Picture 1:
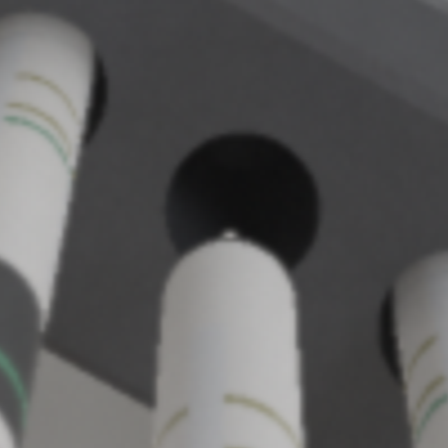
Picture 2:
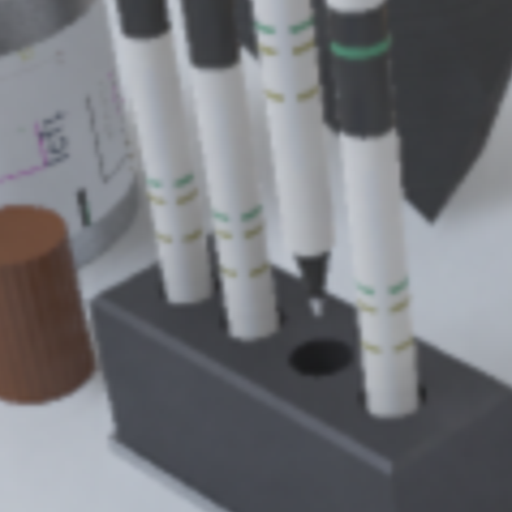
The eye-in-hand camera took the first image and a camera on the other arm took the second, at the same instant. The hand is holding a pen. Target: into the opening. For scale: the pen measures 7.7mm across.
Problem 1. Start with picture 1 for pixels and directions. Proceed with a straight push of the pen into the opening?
Yes. It's lined up and straight, so guide it straight in.
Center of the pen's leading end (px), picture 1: x=229, y=239
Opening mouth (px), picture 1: x=242, y=210
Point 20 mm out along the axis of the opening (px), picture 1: x=242, y=309
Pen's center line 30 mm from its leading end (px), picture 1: x=227, y=409
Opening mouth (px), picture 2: x=321, y=357
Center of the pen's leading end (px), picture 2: x=319, y=314
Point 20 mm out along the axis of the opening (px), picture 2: x=308, y=250
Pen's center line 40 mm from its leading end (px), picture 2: x=291, y=81
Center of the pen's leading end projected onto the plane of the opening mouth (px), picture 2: x=324, y=360
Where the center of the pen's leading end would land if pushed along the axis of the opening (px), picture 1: x=229, y=198
